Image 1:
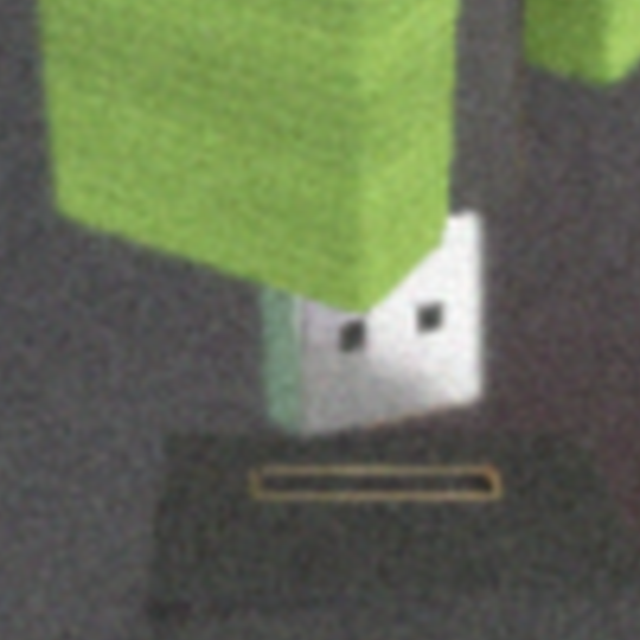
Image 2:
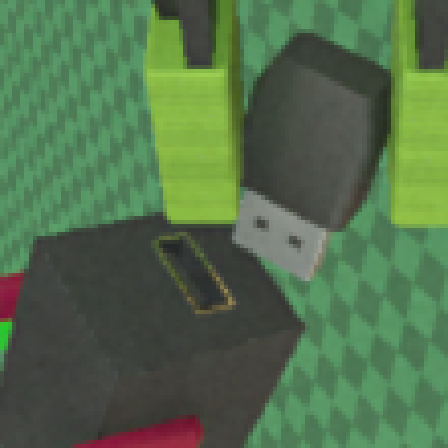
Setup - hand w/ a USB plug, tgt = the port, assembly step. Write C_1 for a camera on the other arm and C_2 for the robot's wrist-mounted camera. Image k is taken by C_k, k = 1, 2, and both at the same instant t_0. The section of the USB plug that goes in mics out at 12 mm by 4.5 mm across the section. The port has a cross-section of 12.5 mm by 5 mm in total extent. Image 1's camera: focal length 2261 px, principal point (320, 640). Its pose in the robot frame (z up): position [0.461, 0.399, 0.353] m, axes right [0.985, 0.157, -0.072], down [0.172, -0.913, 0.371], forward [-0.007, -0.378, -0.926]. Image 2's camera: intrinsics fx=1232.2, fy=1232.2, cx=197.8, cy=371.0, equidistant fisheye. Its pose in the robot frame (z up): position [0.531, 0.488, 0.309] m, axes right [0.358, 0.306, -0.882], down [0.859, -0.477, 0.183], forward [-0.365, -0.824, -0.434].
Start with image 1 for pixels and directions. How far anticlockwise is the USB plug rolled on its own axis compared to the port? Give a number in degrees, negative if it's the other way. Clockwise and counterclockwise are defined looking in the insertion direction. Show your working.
Across its tip, its midline runs from (285, 430) to (458, 389)
Matched to the port, that would run from (272, 413) to (475, 405)
So it's rolled about 30° anticlockwise
So: 30

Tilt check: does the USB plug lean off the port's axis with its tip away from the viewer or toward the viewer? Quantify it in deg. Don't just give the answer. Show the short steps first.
Tip at (373, 409)
10 mm back along its center line: (369, 243)
If it were straight, that would be at (375, 240)
The difference has a component of 3.1 px toward the viewer
At about 3.19 px/mm, that's 3.1 / 3.19 = 1.0 mm
Its tail end leans asin(1.0 / 10) = 6° that way, so its tip points away from the viewer
So: Away, 6°

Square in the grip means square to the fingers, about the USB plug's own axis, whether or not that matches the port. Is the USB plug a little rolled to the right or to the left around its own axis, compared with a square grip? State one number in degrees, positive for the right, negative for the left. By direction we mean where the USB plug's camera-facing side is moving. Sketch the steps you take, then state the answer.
Across its tip, its midline runs from (285, 430) to (458, 389)
Square in the fingers, that would run from (318, 441) to (425, 379)
So it's rolled about 26° to the left
So: -26

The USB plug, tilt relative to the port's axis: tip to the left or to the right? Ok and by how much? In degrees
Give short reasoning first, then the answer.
Tip at (373, 409)
10 mm back along its center line: (369, 243)
If it were straight, that would be at (375, 240)
The difference has a component of 5.6 px to the left
At about 17.5 px/mm, that's 5.6 / 17.5 = 0.3 mm
Its tail end leans asin(0.3 / 10) = 2° that way, so its tip points to the right
So: Right, 2°

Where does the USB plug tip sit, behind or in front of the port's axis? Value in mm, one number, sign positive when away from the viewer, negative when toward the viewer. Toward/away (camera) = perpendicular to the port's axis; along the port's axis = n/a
13.1
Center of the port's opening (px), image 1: (375, 483)
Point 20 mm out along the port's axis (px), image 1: (378, 102)
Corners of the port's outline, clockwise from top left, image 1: (258, 471), (487, 470), (496, 496), (257, 498)
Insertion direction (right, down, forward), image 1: [0.00, 0.94, 0.35]
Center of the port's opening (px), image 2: (192, 272)
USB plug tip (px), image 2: (276, 253)
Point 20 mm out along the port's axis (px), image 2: (237, 161)
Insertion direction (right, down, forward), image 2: [-0.27, 0.61, 0.74]
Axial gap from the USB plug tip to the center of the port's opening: 0.7 mm
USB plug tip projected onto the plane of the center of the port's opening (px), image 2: (275, 256)
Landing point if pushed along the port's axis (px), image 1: (373, 420)

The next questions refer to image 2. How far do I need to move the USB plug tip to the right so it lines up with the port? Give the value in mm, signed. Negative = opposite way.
-9.2

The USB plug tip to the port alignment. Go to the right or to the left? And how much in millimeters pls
Left, 9.2 mm
